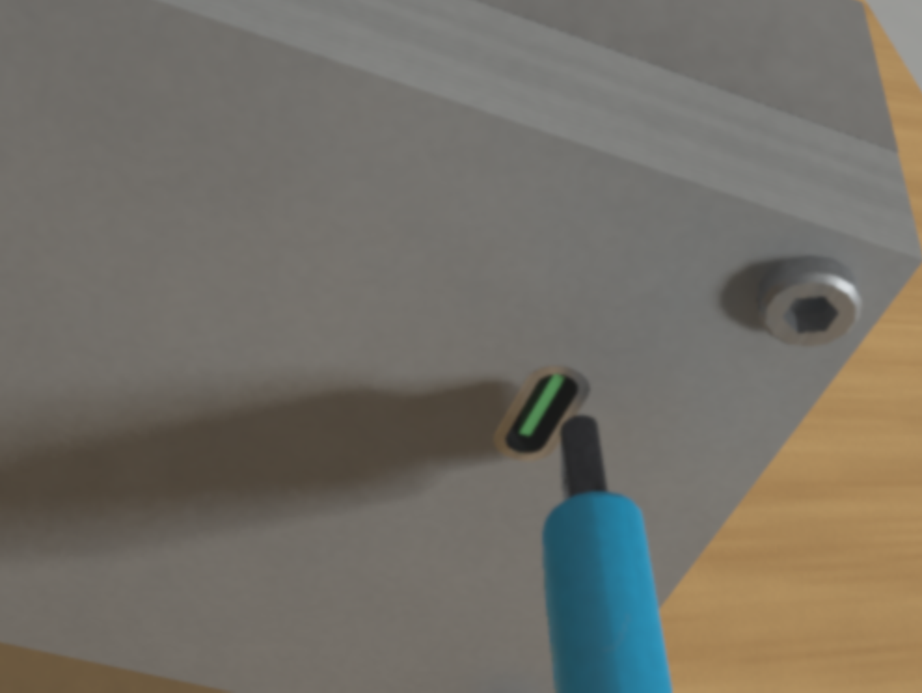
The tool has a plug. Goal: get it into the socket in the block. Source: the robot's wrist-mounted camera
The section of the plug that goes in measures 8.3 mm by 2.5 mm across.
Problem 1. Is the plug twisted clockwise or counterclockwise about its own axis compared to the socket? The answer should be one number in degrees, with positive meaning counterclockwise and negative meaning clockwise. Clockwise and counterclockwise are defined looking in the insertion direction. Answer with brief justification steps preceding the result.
Across its tip, its midline runs from (560,453) to (597,448)
Matched to the socket, that would run from (561,448) to (596,453)
So it's rolled about 23° counterclockwise
Answer: 23

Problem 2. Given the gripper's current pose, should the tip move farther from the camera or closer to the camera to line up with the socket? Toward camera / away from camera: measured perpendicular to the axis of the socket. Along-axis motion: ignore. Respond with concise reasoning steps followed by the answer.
Tip at (578,451), socket at (541,414)
Gap along the axis ≈ 3.6 mm
Pushed straight in, it lands at (580,408)
Its miss has a component of 7.2 px closer to the camera
Scale that way ≈ 9.68 px/mm
Offset = 7.2 / 9.68 = 0.7 mm
Answer: farther

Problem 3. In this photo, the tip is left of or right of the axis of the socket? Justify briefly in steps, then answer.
Tip at (578,451), socket at (541,414)
Gap along the axis ≈ 3.6 mm
Pushed straight in, it lands at (580,408)
Its miss has a component of 39.2 px right
Scale that way ≈ 14.5 px/mm
Offset = 39.2 / 14.5 = 2.7 mm
Answer: right

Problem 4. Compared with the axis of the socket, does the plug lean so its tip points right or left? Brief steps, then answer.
Tip at (578,451)
10 mm back along its center line: (597,589)
If it were straight, that would be at (572,585)
The difference has a component of 25.6 px right
At about 16.41 px/mm, that's 25.6 / 16.41 = 1.6 mm
Its back end leans asin(1.6 / 10) = 9° that way, so its tip points left
Answer: left
